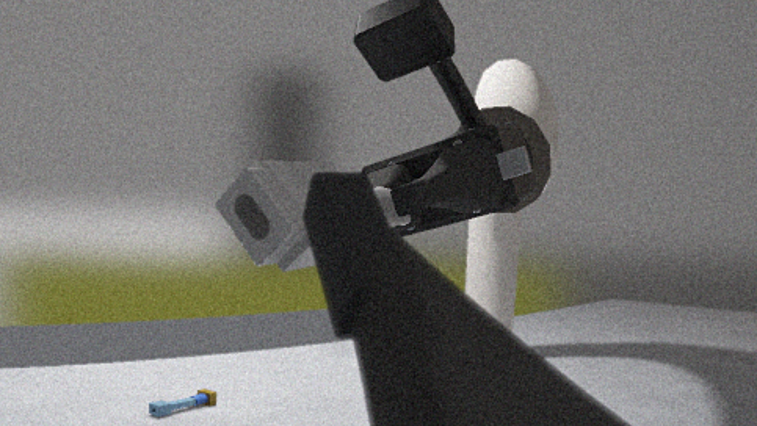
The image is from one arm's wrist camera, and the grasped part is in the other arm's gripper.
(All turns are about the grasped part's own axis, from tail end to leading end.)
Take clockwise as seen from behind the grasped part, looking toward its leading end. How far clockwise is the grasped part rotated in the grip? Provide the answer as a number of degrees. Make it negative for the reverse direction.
27
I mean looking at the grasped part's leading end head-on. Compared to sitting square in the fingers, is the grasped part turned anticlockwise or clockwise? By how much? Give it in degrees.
27° anticlockwise
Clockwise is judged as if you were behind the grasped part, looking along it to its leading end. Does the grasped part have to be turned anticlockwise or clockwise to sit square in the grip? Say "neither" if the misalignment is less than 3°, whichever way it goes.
Anticlockwise
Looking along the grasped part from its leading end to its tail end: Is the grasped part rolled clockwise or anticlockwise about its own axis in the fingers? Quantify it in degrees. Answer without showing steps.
27° anticlockwise
